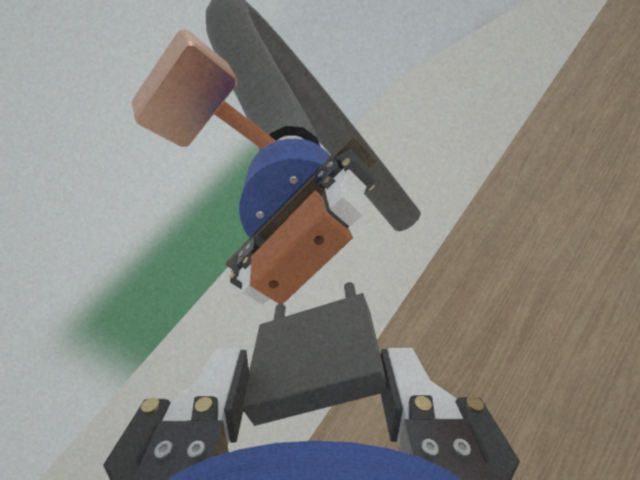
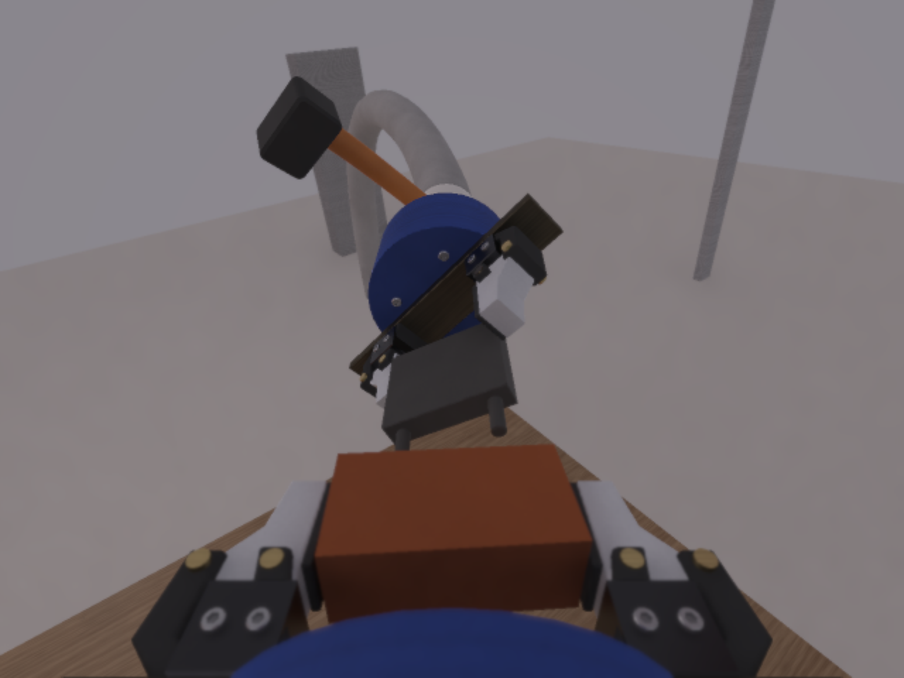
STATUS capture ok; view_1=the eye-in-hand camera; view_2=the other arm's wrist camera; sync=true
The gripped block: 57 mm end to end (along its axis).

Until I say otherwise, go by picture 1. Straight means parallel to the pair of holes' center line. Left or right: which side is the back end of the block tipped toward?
Left
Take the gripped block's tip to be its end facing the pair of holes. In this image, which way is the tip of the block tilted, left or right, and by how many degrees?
Right, 7 degrees
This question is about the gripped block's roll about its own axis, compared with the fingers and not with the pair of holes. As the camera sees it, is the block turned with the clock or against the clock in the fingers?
against
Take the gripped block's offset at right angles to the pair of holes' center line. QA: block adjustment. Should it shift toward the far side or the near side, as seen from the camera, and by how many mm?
Near side, 8.1 mm
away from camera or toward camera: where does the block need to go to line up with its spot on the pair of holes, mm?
toward camera, 8.1 mm
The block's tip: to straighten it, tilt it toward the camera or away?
Toward, by 4°.
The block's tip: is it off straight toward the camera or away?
Away, by 4°.
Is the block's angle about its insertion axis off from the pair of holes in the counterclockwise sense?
No.
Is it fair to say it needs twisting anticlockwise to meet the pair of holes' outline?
Yes
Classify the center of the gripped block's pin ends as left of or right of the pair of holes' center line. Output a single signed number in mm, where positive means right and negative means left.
6.4
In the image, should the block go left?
Yes
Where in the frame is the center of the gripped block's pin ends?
(314, 296)
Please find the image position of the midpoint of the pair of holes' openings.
(295, 262)
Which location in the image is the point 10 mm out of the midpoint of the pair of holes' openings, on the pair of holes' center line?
(297, 273)
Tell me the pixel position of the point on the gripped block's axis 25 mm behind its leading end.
(314, 332)
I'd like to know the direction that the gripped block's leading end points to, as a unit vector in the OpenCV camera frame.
[-0.01, -0.44, 0.90]
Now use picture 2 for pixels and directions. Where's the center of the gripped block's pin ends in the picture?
(448, 449)
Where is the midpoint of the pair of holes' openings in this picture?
(452, 469)
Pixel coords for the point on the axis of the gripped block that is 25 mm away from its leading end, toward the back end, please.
(448, 398)
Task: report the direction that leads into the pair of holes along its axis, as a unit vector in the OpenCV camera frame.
[0.07, 0.46, -0.88]
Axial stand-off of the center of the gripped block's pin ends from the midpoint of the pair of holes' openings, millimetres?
20.2 mm
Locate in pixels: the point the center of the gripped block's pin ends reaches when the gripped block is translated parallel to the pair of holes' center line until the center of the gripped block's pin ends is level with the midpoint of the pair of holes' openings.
(452, 496)
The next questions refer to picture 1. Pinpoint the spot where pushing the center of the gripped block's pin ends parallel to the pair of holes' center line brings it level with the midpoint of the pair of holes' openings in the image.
(309, 273)
